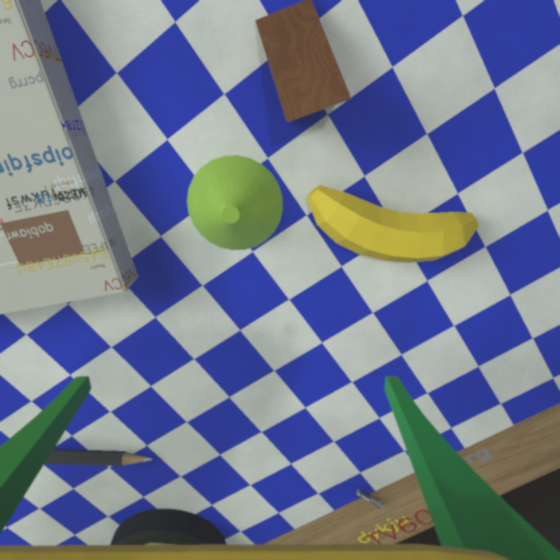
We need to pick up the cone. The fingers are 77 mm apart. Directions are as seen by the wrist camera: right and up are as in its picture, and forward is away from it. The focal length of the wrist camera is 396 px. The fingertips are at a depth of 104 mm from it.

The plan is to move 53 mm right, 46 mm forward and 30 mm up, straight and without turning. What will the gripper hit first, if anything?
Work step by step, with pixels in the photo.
Path of the gripper's tip: (238, 381) to (391, 272)
Height above the table: 123 mm to 70 mm
Nothing is in the way.
Answer: Nothing

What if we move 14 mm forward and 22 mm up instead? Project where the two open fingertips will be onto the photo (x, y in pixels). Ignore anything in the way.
(113, 295) and (372, 295)

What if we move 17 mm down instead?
(90, 447) and (385, 446)

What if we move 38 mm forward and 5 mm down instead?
(141, 367) and (356, 367)

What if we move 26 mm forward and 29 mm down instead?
(128, 451) and (363, 450)
